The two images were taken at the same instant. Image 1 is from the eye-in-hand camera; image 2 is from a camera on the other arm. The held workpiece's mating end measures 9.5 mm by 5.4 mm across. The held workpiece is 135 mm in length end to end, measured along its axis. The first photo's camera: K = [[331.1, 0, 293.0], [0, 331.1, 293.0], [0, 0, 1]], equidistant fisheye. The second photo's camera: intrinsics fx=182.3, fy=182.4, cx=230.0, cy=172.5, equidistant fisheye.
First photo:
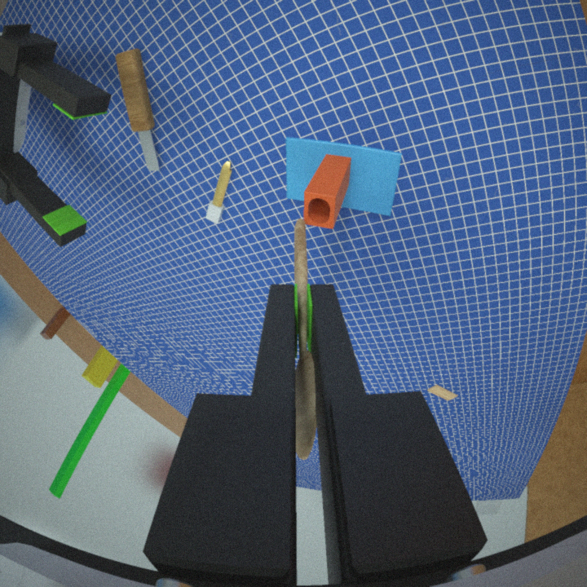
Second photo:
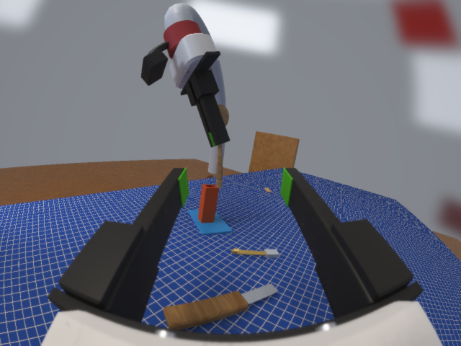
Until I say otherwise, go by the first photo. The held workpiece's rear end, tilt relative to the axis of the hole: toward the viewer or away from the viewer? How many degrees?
7° toward
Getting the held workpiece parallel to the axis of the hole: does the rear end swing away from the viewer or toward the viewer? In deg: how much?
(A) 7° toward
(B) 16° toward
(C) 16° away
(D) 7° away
D
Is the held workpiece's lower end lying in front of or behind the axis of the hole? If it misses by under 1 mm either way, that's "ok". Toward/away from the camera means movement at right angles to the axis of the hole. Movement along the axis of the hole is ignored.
behind
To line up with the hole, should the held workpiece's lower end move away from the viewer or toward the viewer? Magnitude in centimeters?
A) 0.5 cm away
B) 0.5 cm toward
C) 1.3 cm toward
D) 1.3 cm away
C
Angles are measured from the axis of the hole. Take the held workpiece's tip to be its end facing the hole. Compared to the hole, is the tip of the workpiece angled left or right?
Left.
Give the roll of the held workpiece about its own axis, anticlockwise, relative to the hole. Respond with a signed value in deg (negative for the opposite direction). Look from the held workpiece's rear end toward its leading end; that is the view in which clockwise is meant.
-14
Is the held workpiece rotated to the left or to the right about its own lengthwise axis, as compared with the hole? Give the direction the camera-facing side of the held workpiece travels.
right
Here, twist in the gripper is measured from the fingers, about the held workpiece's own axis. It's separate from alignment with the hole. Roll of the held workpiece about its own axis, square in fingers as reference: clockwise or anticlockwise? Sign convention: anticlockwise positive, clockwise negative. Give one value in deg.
-14
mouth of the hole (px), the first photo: (318, 211)
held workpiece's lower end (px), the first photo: (299, 222)
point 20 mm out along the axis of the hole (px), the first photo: (310, 230)
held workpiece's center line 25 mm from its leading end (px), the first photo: (300, 247)
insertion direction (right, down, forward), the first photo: [0.29, -0.69, 0.66]
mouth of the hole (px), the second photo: (210, 186)
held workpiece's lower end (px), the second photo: (219, 188)
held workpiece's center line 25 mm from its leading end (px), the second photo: (219, 171)
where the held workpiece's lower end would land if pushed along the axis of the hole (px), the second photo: (219, 188)
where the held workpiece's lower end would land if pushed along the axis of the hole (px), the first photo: (300, 221)
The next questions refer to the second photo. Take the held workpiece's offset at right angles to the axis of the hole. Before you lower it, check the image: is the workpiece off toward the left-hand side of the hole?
No
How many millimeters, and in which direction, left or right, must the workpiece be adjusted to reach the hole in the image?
13 mm, left
